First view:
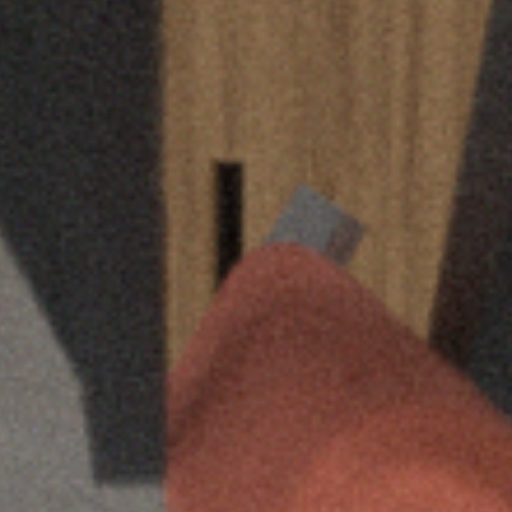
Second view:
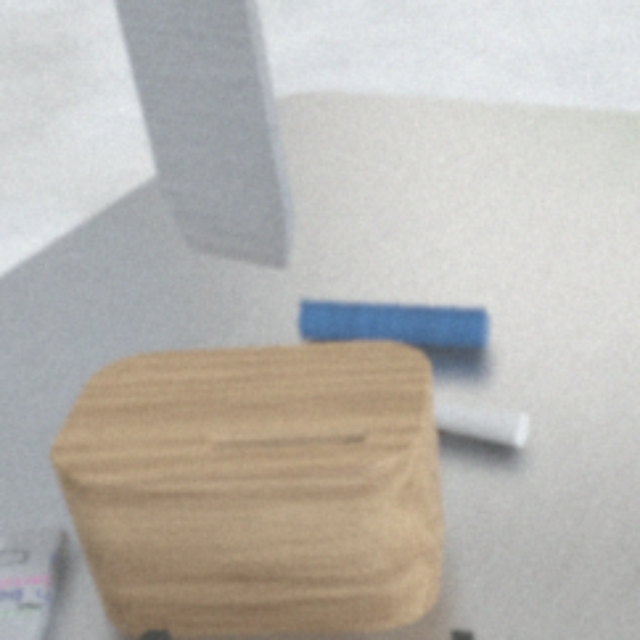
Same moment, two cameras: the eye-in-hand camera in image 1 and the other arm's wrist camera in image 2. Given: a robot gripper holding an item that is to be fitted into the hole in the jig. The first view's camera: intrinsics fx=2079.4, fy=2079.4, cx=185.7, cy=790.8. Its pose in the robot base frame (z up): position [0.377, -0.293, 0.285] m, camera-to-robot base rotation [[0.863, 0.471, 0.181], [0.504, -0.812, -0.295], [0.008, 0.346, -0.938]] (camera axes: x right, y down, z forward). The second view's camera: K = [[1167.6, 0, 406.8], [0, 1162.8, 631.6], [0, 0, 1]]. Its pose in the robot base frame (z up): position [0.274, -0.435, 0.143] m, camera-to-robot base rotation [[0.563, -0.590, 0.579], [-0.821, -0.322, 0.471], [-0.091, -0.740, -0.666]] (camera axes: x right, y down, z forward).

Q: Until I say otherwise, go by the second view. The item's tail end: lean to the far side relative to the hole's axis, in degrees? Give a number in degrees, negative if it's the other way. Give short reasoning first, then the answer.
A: If it were straight, the item would be seen about 67° from end-on
It's seen about 68° from end-on
Its tail end leans 68 - 67 = 1° to the far side, so its tip points to the near side
=> 1
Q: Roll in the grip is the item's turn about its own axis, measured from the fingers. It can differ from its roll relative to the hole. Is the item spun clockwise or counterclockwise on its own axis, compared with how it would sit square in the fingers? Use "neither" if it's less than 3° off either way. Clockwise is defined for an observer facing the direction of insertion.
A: clockwise
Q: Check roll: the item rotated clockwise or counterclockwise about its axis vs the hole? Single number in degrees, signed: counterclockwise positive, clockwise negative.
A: -31
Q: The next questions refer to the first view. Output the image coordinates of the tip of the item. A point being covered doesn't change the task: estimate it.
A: (239, 292)
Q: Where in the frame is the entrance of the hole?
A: (230, 276)
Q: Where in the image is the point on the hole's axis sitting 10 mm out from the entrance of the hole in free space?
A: (232, 286)
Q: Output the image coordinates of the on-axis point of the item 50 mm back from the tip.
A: (266, 354)
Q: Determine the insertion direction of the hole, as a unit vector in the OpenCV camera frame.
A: [-0.01, -0.35, 0.94]
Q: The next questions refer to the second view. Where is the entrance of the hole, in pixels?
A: (285, 438)
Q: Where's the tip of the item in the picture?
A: (238, 258)
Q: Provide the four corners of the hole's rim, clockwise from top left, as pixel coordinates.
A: (213, 436), (362, 430), (360, 441), (210, 446)
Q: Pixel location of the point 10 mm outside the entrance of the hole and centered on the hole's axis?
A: (276, 387)
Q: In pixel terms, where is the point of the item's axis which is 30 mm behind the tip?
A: (193, 48)
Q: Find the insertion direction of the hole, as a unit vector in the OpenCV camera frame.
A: [0.09, 0.74, 0.67]
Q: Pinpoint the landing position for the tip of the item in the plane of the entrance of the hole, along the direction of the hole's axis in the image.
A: (274, 439)
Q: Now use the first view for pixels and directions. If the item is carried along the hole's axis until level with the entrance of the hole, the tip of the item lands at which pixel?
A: (230, 258)
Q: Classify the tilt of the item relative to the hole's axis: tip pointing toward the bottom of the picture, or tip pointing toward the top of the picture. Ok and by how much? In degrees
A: down, 1°
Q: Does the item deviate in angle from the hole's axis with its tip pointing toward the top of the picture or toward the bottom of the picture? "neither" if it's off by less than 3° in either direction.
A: neither
